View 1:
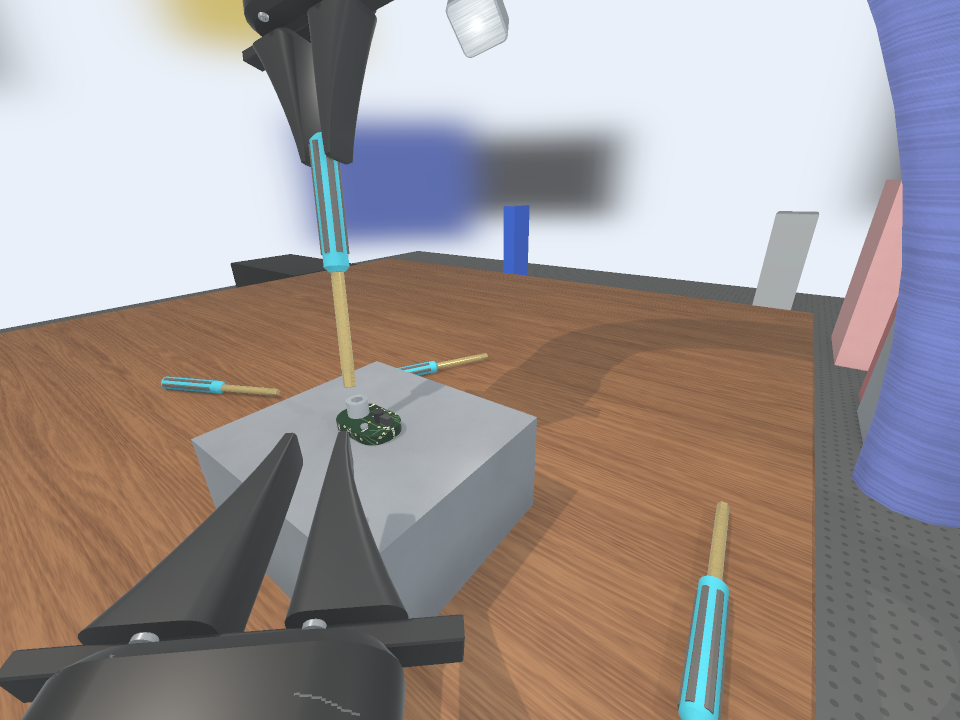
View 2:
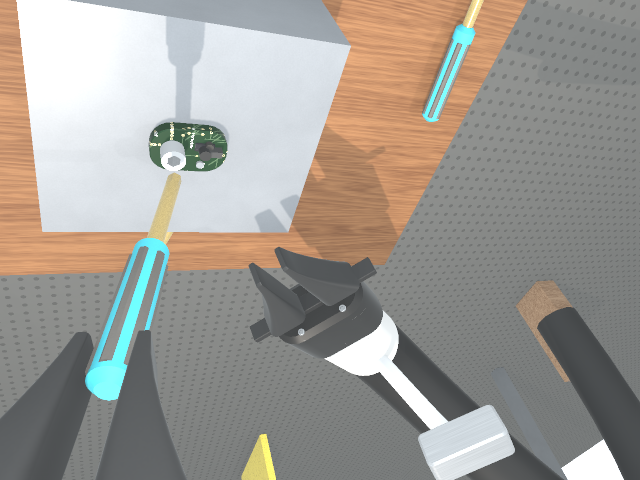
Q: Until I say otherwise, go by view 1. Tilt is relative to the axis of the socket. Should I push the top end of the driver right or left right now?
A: Left
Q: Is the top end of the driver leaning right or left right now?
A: Right
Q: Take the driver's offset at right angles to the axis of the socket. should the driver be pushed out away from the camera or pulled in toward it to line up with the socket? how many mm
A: pushed out away from the camera, 1.7 mm
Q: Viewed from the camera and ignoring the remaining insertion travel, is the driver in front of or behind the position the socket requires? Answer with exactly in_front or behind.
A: in_front
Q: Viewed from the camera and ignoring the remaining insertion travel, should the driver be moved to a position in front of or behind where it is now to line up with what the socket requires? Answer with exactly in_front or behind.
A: behind
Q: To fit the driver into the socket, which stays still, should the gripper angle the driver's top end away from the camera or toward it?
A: Angle the top end 18 degrees toward the camera.
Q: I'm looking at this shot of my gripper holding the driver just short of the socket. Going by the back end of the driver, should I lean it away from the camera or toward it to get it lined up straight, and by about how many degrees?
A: Toward the camera, 18°
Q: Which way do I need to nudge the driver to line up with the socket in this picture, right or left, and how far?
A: Right, 2.6 mm
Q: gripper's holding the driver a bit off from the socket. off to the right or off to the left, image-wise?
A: to the left
